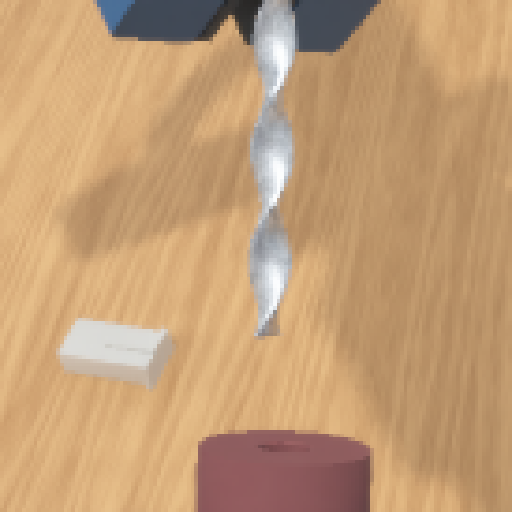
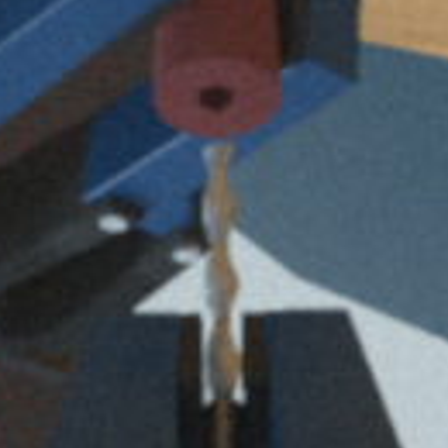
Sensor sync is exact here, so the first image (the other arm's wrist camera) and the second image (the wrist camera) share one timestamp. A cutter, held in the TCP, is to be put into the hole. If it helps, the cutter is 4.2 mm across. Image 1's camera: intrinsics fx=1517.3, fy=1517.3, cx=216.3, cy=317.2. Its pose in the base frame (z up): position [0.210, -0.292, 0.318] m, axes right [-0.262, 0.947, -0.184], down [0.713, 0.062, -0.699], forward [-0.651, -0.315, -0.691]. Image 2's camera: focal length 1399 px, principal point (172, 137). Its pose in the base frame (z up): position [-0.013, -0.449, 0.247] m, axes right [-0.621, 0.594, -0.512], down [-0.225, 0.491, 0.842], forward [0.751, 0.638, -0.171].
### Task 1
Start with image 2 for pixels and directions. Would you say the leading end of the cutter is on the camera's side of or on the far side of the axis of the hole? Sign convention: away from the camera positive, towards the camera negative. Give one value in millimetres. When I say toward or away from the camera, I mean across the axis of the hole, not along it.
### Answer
-3.1

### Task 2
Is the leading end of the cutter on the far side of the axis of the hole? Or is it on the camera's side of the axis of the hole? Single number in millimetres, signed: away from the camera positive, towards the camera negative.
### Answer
-3.1

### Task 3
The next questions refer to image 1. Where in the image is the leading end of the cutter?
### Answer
(267, 335)

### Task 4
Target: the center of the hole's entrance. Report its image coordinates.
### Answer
(284, 446)

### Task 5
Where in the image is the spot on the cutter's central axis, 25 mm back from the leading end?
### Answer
(274, 72)

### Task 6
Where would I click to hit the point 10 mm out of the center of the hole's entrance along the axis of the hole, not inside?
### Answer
(287, 343)

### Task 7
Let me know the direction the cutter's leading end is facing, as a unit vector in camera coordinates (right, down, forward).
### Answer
[-0.02, 0.99, 0.12]

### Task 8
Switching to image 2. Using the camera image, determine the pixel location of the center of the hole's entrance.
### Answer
(217, 99)

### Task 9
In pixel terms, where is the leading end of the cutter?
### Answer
(218, 147)

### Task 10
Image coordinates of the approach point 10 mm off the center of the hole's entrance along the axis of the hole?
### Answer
(218, 160)

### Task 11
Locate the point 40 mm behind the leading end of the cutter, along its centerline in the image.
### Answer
(224, 443)

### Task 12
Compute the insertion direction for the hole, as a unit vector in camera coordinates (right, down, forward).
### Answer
[0.00, -0.79, 0.61]

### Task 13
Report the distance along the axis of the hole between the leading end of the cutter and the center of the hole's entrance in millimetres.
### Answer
10.4 mm

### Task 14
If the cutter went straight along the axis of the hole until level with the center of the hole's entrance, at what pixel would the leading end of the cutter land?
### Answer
(217, 83)

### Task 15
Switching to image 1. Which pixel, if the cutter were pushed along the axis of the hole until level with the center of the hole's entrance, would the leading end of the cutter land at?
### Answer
(264, 441)

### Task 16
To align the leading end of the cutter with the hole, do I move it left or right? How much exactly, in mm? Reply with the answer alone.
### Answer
Right, 1.9 mm

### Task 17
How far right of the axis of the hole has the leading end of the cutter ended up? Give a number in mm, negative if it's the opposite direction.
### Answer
-1.9
